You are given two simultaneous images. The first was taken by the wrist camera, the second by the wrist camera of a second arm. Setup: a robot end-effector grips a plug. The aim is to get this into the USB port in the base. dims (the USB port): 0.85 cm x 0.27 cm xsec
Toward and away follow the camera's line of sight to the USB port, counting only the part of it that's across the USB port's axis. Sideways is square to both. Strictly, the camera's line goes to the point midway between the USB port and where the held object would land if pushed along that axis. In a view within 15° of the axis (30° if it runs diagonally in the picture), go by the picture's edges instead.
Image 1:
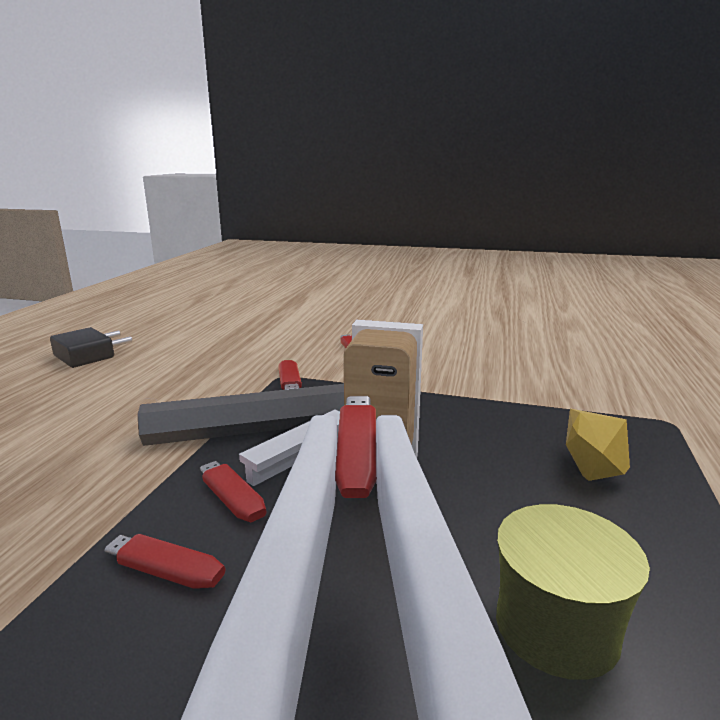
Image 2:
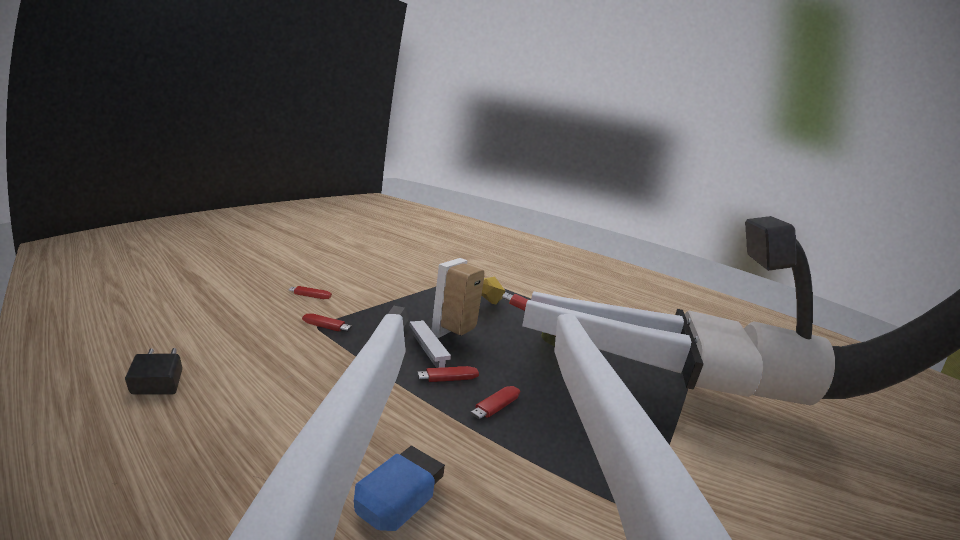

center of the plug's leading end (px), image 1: (358, 399)
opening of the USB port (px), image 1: (384, 370)
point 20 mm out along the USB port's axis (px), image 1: (373, 391)
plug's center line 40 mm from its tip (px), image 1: (355, 482)
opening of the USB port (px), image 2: (477, 282)
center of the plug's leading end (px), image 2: (503, 294)
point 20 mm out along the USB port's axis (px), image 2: (498, 290)
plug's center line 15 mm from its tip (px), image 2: (521, 302)
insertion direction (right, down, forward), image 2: [-0.83, -0.29, 0.47]
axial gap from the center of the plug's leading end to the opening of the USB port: 27 mm
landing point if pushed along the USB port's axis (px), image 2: (474, 284)
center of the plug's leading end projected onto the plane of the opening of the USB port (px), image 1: (374, 370)

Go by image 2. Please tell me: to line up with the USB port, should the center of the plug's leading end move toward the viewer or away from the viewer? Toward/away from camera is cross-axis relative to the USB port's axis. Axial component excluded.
away

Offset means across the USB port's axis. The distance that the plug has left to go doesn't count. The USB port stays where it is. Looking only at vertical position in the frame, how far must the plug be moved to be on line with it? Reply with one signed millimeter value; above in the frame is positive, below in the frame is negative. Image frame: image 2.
+2 mm

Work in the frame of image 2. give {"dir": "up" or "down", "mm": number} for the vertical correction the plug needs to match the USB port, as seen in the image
{"dir": "up", "mm": 2}

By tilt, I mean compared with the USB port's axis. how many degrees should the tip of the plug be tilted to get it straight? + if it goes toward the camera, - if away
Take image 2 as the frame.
-15°
